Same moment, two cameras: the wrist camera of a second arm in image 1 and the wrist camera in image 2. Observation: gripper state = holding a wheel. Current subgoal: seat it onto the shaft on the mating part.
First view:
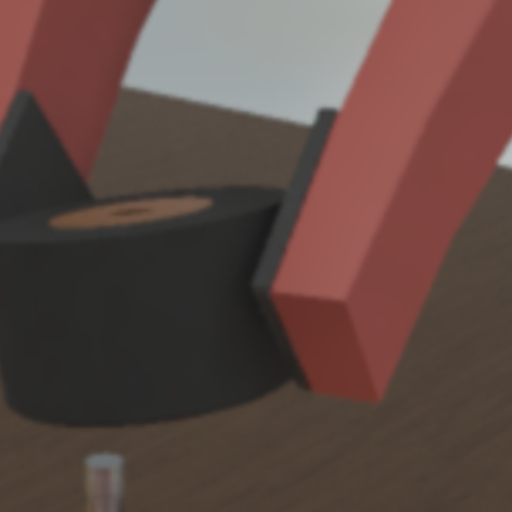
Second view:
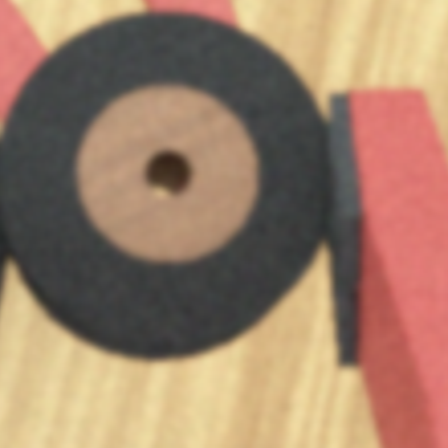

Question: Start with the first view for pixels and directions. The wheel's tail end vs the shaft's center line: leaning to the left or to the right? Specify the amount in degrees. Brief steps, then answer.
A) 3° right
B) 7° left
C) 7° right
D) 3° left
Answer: Leading end at (153,383)
20 mm back along its center line: (132,227)
If it were straight, that would be at (151,227)
The difference has a component of 18.2 px to the left
At about 7.97 px/mm, that's 18.2 / 7.97 = 2.3 mm
Its tail end leans asin(2.3 / 20) = 7° that way, so its leading end points to the right
Answer: B
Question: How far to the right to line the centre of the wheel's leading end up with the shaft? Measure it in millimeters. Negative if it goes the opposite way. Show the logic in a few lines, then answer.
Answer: Leading end at (153,383), shaft at (104,460)
Gap along the axis ≈ 10.7 mm
Pushed straight on, it lands at (154,458)
Its miss has a component of 50.3 px to the right
Scale that way ≈ 7.27 px/mm
Offset = 50.3 / 7.27 = 6.9 mm
Answer: -6.9
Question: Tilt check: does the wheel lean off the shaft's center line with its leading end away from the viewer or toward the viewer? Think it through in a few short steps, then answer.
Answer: If it were straight, the wheel would be seen about 72° from end-on
It's seen about 76° from end-on
Its tail end leans 76 - 72 = 4° away from the viewer, so its leading end points toward the viewer
Answer: Toward
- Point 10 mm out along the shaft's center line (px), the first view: (101,390)
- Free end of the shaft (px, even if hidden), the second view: (204,197)
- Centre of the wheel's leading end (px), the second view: (157,210)
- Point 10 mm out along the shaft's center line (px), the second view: (201,181)
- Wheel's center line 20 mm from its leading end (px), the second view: (167,176)
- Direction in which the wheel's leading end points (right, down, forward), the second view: [-0.12, 0.20, 0.97]
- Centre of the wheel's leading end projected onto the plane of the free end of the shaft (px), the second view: (162,225)
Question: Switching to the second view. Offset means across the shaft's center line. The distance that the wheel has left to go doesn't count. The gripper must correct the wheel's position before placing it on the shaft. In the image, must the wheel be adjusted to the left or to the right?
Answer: To the right
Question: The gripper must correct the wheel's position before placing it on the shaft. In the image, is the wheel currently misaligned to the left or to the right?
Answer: To the left
